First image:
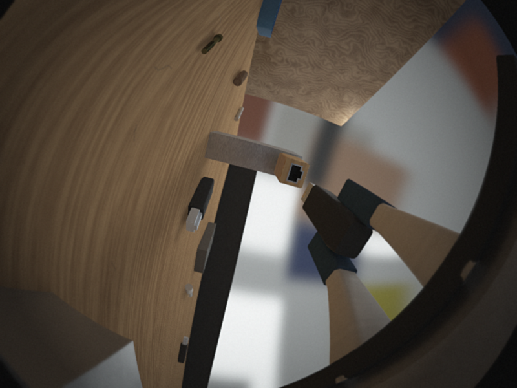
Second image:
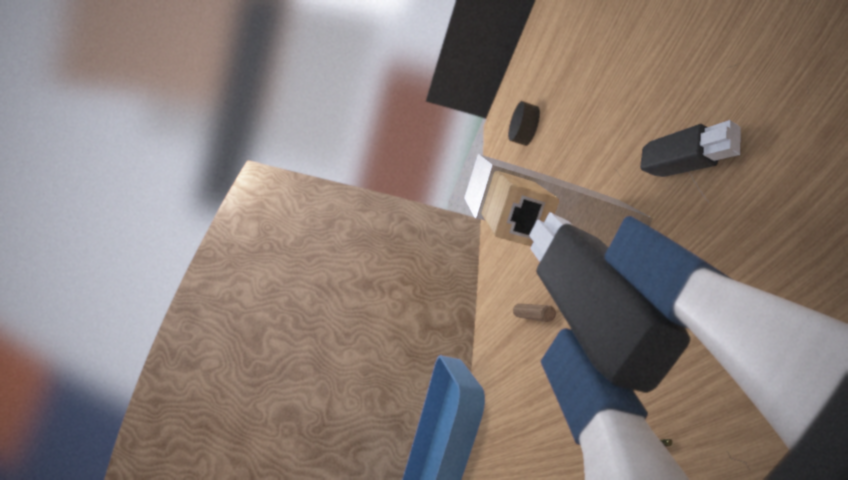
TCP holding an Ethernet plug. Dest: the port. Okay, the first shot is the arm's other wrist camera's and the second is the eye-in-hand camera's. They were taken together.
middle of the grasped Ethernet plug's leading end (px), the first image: (309, 192)
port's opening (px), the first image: (294, 173)

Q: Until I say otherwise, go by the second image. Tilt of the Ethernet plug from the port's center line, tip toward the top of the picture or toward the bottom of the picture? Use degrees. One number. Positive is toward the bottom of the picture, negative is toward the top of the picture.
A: -3

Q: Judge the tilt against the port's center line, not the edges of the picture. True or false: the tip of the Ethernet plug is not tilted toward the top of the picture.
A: False

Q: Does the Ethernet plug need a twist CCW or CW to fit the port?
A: It needs an 8° twist CCW.

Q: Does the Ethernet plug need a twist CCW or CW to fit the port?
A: It needs an 8° twist CCW.
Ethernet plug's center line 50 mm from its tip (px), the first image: (346, 232)
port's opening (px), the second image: (527, 217)
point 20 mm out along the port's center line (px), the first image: (301, 181)
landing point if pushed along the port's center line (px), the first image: (297, 178)
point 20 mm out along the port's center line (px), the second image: (544, 235)
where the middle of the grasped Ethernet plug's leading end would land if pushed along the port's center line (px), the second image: (521, 206)

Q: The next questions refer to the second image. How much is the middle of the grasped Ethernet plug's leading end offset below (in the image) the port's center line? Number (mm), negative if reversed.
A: -4.0
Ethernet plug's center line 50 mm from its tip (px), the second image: (635, 337)
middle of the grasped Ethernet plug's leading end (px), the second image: (549, 234)
